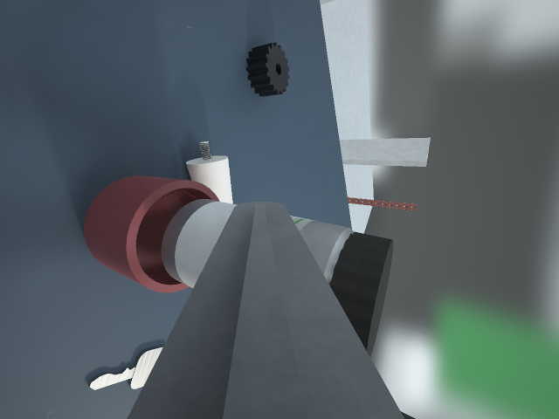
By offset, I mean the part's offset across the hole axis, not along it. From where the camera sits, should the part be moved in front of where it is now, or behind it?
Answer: in front
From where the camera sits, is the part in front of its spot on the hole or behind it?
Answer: behind
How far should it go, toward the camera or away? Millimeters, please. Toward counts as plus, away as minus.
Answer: +5.4 mm
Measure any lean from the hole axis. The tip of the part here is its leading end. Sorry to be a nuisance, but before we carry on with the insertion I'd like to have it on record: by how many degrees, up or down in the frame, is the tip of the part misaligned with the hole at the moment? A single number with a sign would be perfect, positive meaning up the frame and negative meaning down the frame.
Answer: +2°
